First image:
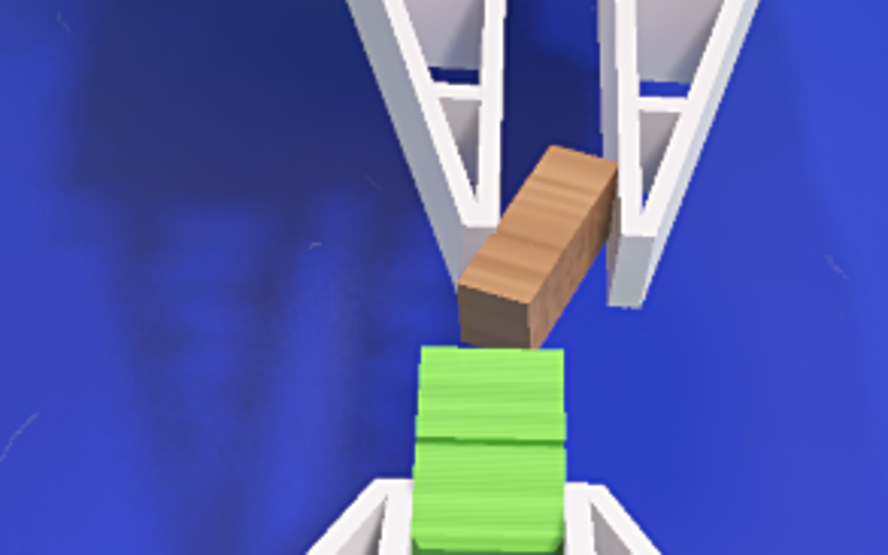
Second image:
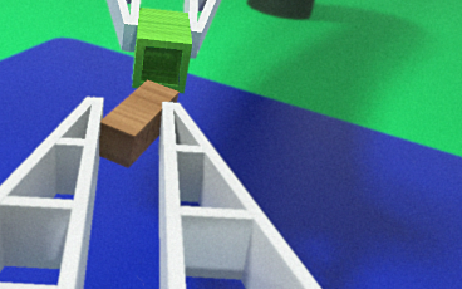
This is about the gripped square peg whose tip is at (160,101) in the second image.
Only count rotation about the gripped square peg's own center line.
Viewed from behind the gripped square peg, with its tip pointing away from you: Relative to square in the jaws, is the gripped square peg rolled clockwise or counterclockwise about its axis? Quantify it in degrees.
Clockwise, 7 degrees
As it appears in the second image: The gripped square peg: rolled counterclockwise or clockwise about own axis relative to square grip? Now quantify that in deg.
Clockwise, 7 degrees
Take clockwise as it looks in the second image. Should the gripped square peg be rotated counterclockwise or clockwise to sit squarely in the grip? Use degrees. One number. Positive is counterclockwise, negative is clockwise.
7
